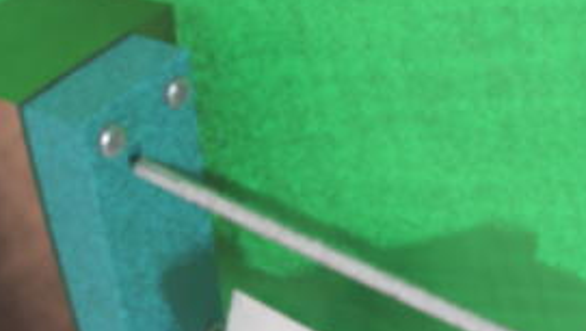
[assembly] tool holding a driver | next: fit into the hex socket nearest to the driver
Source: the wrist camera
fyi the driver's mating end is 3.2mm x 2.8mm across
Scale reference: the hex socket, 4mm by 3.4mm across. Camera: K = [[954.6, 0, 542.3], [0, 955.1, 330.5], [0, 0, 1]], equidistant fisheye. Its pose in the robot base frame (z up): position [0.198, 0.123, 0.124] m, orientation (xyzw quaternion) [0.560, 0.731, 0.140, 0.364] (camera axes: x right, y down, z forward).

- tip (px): [139, 166]
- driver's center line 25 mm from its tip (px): [255, 220]
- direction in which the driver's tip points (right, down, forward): [-0.89, -0.41, 0.20]
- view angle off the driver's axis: 52°
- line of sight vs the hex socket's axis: 52°
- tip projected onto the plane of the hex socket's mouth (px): [123, 160]
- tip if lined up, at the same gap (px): [150, 159]
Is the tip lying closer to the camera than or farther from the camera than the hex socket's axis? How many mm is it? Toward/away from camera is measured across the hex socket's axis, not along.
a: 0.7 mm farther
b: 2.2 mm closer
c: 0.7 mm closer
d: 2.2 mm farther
b
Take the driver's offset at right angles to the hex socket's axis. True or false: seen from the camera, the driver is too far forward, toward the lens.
True
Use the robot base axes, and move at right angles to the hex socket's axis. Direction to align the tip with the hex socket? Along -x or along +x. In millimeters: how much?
0.3 mm +x
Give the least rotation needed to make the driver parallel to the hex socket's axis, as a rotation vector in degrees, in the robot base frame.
[-3, 0, 3]
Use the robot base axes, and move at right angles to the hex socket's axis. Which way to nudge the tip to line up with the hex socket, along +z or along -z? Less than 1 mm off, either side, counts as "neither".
-z
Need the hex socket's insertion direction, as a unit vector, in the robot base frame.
[0.00, -1.00, 0.00]
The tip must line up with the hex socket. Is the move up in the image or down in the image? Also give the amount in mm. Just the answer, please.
1.7 mm up
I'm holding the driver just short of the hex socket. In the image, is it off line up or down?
down
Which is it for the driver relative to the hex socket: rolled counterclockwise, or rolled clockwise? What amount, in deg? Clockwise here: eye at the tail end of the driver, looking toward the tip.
Unclear from this view: somewhere between 4° counterclockwise and 48° counterclockwise. I'd look again from closer, or from another side.
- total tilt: 4°
